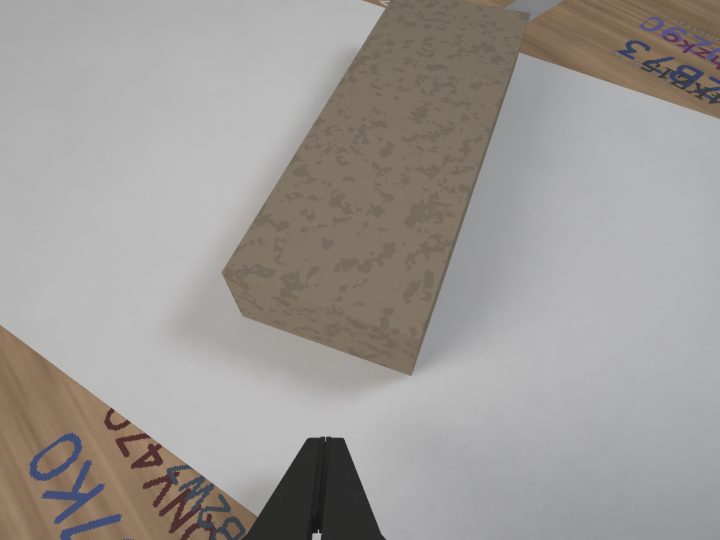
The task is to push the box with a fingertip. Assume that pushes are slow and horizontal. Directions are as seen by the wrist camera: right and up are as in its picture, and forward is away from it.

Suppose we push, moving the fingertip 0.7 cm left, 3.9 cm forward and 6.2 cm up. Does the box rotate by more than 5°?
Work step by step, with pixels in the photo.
The push goes from [326, 443] to [313, 216].
In the photo, it goes mostly up.
The center of mass is at [403, 147]. Projected to the push's height, it's at [404, 137].
The push's line passes left of the center of mass.
Pushing up, left of the center of mass, turns it clockwise.
Answer: Yes

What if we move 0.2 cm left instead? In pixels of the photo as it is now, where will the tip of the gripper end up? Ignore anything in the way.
[319, 443]
